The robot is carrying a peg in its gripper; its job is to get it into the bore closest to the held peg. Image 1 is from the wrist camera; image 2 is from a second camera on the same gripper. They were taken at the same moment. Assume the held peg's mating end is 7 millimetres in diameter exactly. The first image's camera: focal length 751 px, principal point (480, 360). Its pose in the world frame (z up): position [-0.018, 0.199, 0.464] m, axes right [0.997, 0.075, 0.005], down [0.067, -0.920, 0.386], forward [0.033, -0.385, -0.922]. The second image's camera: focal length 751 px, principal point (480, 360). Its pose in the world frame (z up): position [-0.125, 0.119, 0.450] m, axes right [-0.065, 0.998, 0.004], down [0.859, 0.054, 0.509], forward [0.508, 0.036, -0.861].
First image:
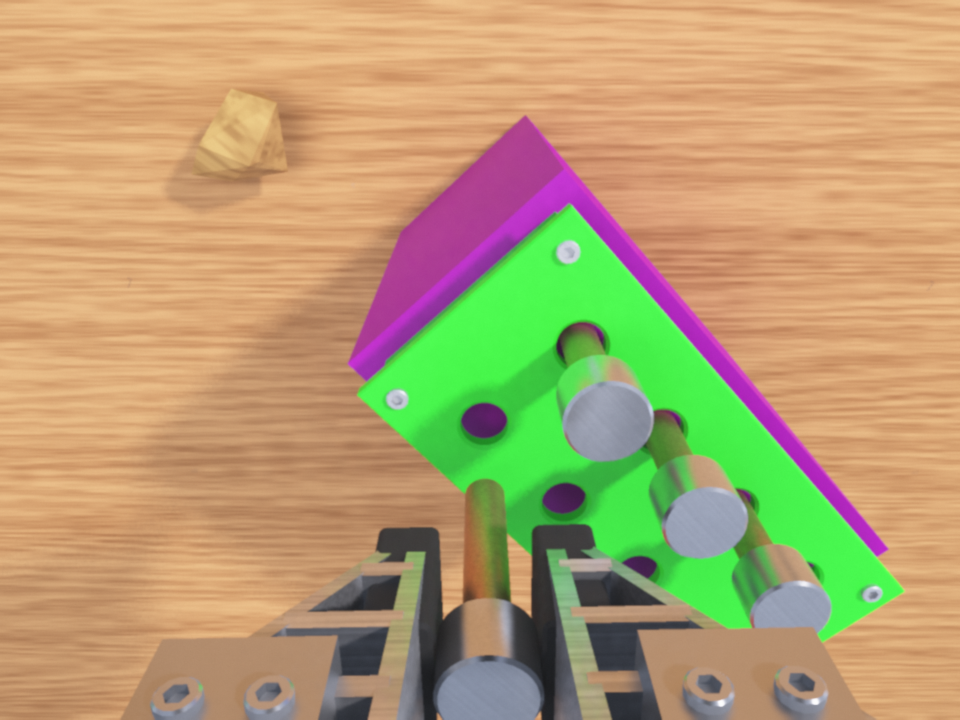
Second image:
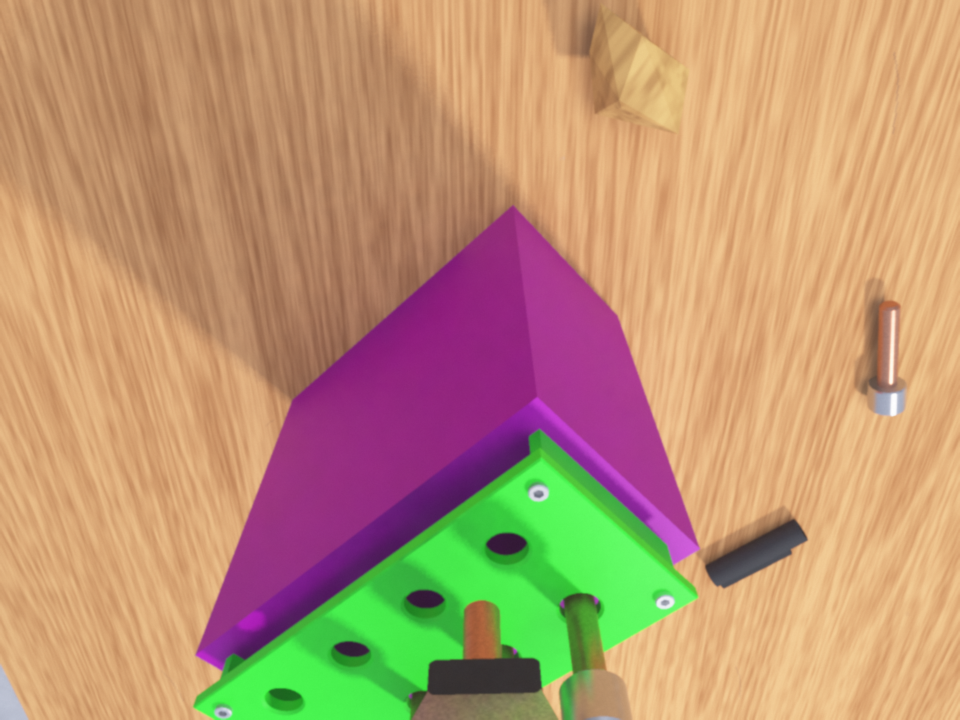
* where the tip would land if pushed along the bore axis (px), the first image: (483, 449)
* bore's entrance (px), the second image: (506, 551)
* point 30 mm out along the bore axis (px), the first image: (486, 515)
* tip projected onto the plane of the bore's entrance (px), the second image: (481, 551)
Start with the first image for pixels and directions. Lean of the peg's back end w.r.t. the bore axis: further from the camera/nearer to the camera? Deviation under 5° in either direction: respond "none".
none
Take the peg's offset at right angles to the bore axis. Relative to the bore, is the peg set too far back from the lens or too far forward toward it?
Too far back from the lens, 5.3 mm.
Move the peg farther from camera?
No
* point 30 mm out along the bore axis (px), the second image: (512, 676)
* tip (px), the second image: (481, 609)
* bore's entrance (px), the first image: (484, 425)
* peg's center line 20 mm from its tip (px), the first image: (486, 564)
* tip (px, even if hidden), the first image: (484, 492)
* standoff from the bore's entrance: 15.2 mm
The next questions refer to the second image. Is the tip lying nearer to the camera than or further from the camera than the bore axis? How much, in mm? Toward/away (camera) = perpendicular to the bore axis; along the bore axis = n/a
0.2 mm nearer
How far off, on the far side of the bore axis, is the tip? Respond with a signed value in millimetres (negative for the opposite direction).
-0.2
